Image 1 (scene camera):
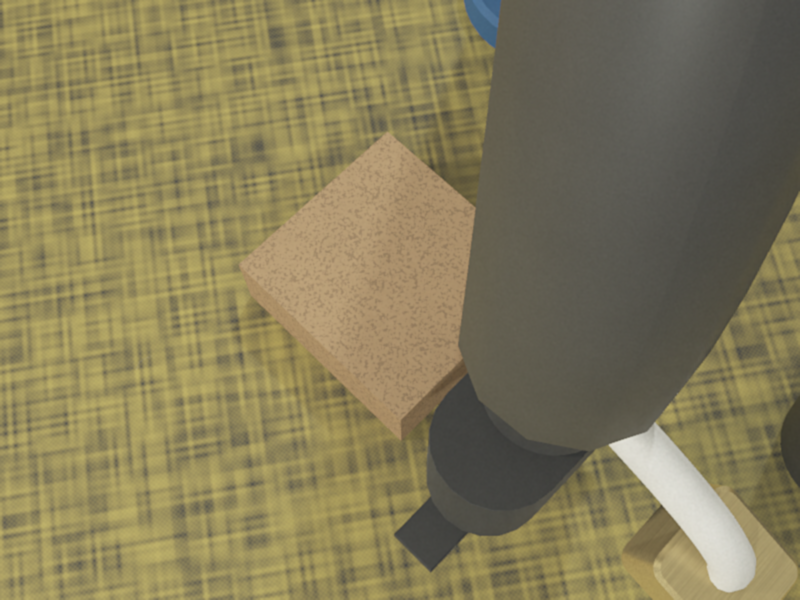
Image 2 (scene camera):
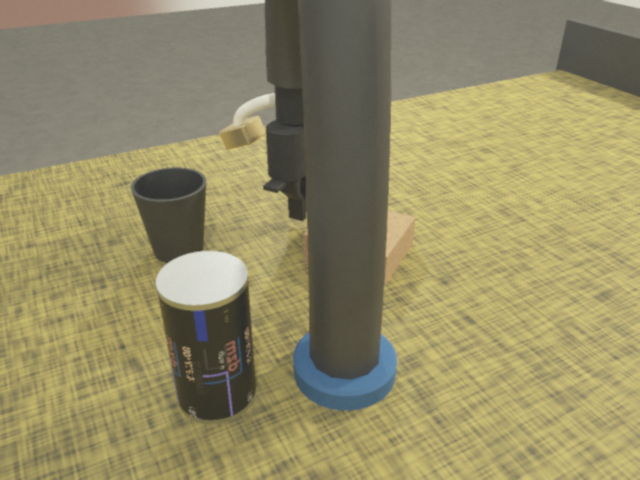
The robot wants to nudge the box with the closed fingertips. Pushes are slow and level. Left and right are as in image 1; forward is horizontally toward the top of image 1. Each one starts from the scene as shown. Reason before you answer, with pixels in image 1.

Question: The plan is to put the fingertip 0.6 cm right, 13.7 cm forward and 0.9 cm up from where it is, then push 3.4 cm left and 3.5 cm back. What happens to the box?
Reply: Center of mass: (394, 284)
Path: (516, 168) to (443, 237)
The line of the push goes through the center of mass.
That leaves almost no lever to turn it.
Answer: It slides along with almost no turn.

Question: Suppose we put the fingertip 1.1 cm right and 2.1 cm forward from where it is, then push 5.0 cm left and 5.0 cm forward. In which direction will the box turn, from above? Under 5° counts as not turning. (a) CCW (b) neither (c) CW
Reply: Center of mass: (394, 284)
Path: (537, 418) to (419, 310)
Looking along the push, its line passes 0.1 cm right of the center of mass.
That leaves almost no lever to turn it.
Answer: b

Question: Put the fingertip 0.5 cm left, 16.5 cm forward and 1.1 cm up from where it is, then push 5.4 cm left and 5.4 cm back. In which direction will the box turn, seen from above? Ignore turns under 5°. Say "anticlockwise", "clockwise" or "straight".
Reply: Center of mass: (394, 284)
Path: (489, 113) to (374, 219)
Looking along the push, its line passes 2.8 cm right of the center of mass.
Pushing on the right turns it counterclockwise.
Answer: anticlockwise

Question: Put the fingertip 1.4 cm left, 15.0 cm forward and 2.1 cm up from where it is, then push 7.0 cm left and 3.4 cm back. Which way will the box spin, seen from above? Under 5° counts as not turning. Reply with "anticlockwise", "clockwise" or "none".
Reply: Center of mass: (394, 284)
Path: (473, 130) to (318, 198)
Looking along the push, its line passes 4.7 cm right of the center of mass.
Pushing on the right turns it counterclockwise.
Answer: anticlockwise
